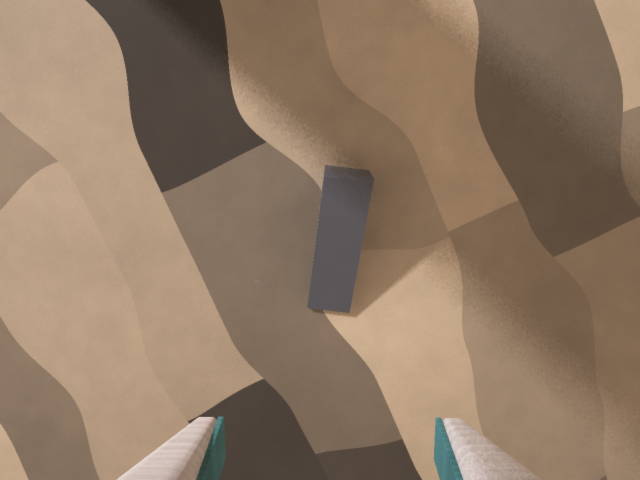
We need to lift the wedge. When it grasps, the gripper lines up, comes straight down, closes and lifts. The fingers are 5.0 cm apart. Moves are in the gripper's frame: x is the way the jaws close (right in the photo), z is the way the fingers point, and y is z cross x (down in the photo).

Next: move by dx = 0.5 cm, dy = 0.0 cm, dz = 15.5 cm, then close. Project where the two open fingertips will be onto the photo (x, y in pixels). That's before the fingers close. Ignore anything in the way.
[290, 261] and [389, 261]

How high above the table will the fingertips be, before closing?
1.0 cm

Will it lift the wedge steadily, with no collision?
Yes
